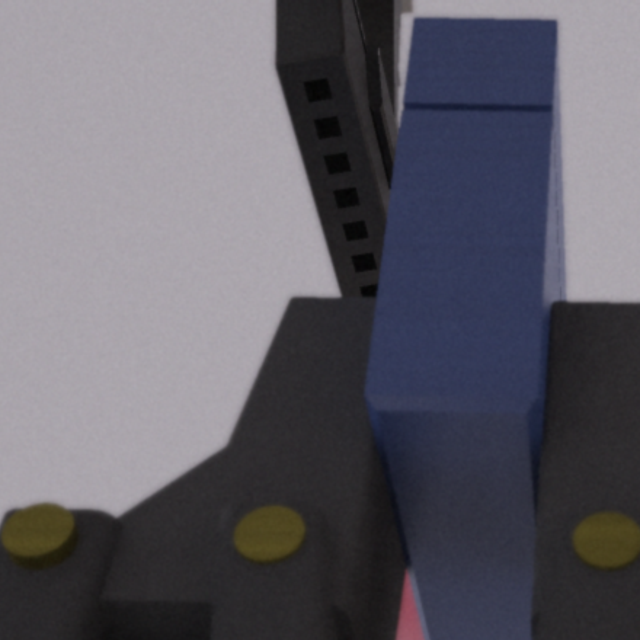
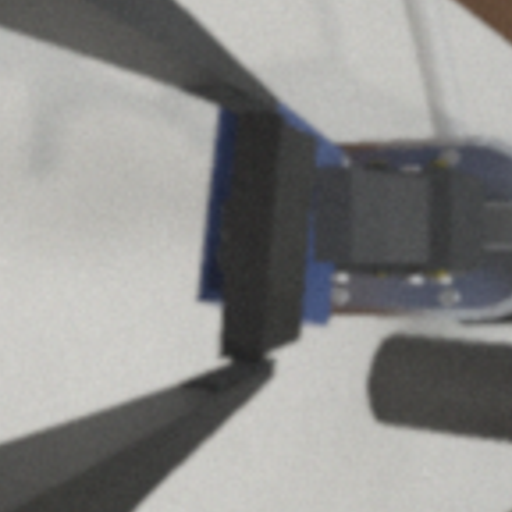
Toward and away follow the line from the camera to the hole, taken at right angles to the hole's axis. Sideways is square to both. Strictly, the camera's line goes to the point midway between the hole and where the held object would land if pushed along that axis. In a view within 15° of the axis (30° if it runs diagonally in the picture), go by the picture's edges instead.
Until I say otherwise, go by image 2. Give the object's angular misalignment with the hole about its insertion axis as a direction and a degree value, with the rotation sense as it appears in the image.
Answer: clockwise 5 deg
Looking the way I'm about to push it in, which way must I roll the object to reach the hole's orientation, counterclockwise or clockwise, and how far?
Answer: Counterclockwise, 5°.
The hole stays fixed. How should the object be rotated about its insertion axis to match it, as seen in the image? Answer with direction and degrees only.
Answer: counterclockwise 5 degrees
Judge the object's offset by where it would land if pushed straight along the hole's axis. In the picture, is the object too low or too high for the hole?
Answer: It's too low in the picture.
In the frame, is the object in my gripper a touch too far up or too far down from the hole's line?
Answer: down
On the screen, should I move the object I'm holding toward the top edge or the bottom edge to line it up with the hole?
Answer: top
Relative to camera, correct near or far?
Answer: Far
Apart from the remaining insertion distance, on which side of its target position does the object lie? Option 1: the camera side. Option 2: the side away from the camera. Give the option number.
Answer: 1
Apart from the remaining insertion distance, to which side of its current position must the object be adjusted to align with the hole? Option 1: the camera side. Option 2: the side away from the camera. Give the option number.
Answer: 2
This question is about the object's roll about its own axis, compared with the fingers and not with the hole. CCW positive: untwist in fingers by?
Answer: +5°
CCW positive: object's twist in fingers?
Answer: -5°
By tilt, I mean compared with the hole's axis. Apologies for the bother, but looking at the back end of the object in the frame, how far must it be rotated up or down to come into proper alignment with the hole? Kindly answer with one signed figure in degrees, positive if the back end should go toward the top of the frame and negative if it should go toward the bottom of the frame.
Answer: +7°
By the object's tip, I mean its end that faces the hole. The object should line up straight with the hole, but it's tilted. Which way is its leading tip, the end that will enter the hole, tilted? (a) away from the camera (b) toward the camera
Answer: a
